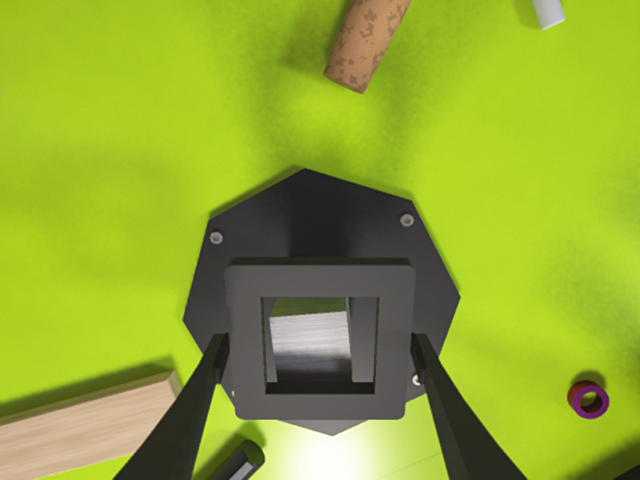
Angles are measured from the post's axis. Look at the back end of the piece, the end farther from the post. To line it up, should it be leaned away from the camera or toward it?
Toward it
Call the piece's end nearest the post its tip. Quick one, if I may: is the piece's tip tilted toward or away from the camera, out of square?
Toward
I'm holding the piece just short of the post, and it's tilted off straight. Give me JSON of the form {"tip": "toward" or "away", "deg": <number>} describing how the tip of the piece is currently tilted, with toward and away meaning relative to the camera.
{"tip": "toward", "deg": 11}
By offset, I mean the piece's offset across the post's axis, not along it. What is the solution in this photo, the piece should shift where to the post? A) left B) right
A
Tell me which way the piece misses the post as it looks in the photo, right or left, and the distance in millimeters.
Right, 2 millimeters
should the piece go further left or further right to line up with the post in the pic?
further left
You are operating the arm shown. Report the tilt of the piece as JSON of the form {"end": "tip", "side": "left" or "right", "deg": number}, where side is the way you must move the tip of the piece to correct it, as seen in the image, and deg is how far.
{"end": "tip", "side": "right", "deg": 4}
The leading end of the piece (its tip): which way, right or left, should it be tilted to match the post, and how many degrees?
Right, 4°
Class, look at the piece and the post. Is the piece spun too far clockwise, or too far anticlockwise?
clockwise
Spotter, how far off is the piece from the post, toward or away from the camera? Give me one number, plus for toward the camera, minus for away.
+9 mm
